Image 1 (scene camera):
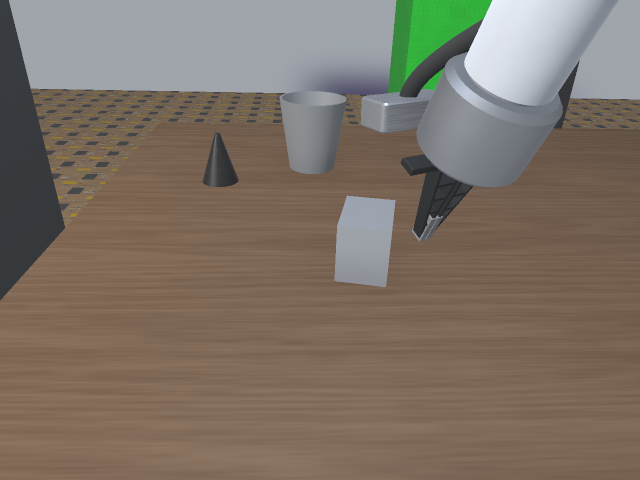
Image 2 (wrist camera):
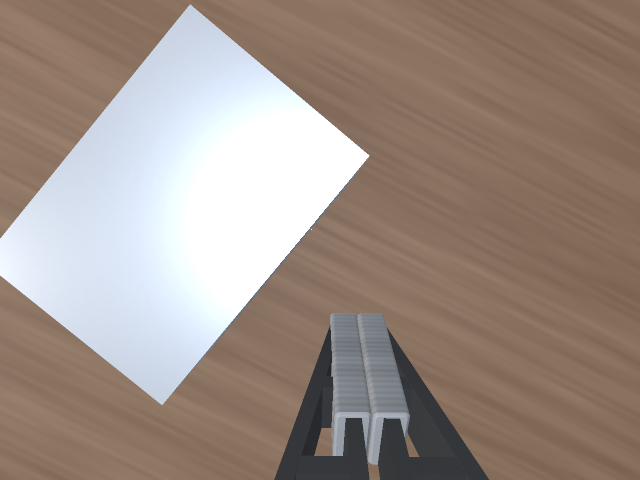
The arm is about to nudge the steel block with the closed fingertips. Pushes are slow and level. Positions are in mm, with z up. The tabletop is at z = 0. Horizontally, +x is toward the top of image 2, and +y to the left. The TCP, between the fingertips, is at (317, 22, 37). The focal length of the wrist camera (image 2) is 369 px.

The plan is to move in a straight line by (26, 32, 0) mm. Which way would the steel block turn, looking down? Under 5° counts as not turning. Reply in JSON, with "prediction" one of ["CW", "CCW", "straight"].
{"prediction": "straight"}

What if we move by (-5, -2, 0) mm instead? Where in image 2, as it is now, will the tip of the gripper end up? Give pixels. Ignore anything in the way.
(362, 356)

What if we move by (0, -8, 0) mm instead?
(390, 334)

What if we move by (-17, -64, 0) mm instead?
(612, 402)
